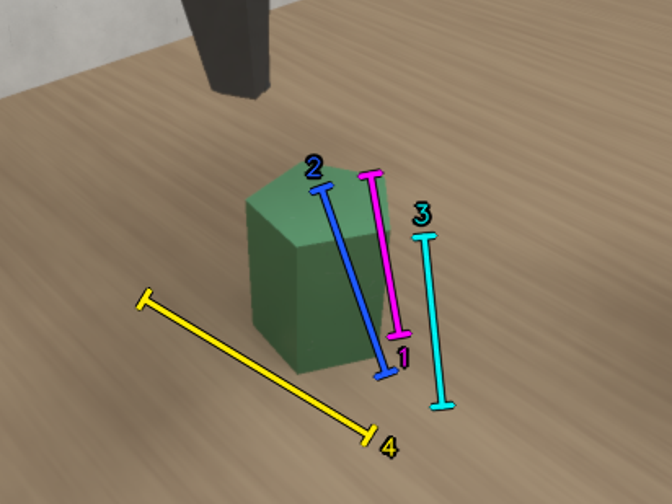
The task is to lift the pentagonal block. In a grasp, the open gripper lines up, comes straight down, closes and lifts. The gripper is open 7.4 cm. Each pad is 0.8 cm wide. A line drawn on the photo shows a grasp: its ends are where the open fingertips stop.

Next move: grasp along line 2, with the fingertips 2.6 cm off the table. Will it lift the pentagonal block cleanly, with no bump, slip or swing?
Yes
